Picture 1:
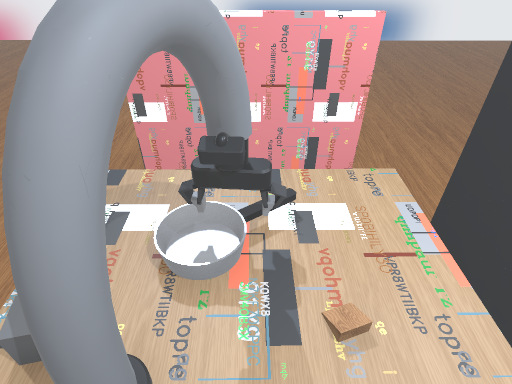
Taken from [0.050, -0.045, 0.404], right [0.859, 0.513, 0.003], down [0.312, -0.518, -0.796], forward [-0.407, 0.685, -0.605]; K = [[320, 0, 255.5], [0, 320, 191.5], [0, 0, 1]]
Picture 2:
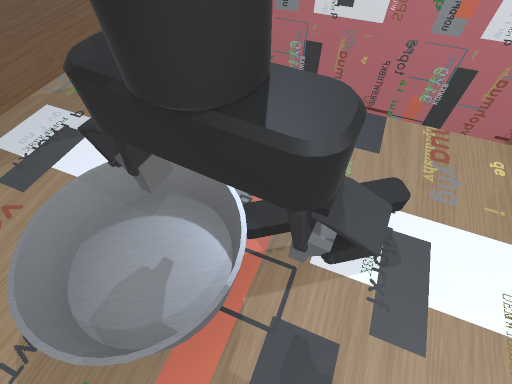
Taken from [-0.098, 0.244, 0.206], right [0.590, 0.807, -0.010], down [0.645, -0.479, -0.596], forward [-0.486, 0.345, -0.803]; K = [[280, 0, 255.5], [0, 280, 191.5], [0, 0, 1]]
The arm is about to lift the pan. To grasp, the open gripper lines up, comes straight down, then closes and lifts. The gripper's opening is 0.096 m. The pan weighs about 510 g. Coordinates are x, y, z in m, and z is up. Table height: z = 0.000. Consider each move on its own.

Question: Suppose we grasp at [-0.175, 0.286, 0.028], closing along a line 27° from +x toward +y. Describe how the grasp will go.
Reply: It swings in the fingers, since they grip too far from its center of mass.

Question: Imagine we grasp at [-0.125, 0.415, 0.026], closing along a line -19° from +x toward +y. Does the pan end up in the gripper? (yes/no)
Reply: no
